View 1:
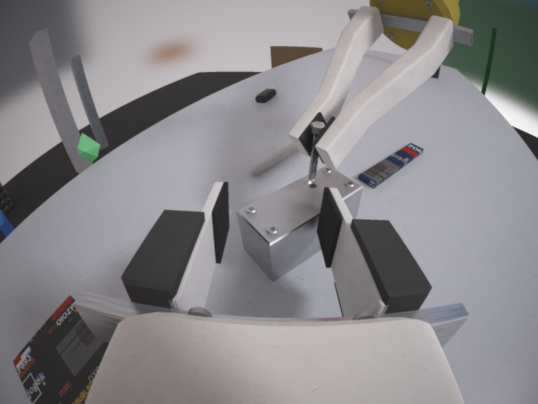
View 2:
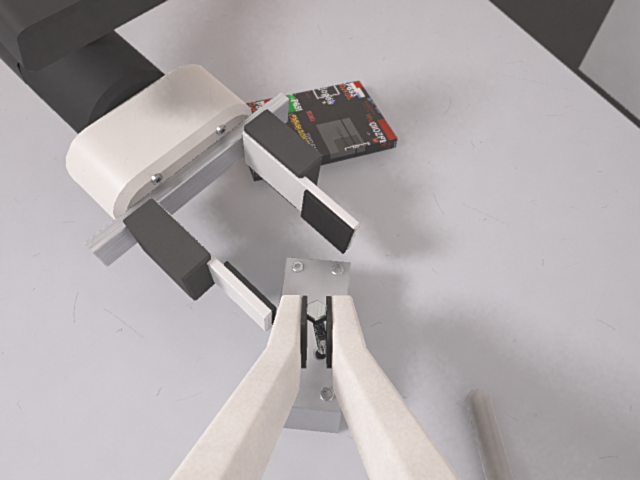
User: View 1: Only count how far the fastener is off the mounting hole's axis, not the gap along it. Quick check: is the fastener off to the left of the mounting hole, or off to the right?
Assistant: It's off to the left.
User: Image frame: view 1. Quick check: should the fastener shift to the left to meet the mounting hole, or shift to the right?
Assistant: It should shift to the right.
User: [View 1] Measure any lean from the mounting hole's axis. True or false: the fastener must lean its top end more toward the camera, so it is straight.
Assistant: False
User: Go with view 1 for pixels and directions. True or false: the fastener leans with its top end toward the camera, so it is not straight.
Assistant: True
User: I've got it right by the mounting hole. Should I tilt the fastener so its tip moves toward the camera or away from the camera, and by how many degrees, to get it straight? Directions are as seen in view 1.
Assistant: Tip toward the camera, 3°
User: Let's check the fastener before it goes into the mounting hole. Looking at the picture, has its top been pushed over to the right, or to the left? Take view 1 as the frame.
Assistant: Right
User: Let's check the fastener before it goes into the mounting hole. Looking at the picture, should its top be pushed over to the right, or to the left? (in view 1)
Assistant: Left
